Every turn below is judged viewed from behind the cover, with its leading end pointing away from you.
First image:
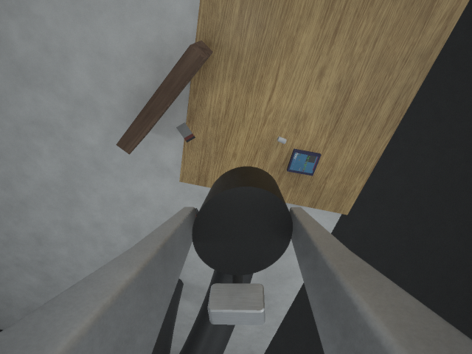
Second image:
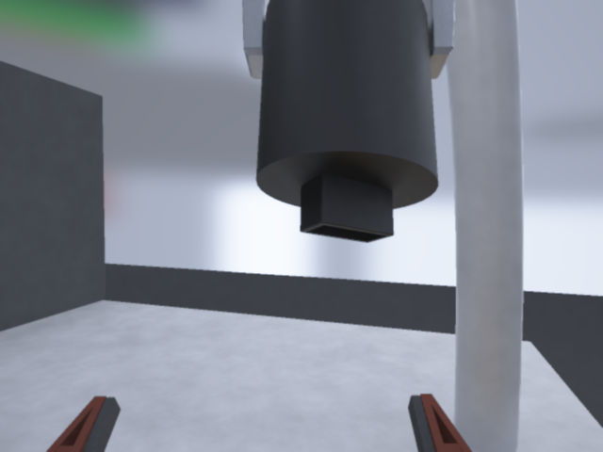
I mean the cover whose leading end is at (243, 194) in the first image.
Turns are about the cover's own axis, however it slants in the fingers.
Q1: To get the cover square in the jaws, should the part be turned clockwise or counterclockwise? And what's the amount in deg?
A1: clockwise, 31 deg
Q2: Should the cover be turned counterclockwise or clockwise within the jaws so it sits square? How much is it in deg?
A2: clockwise, 31 deg
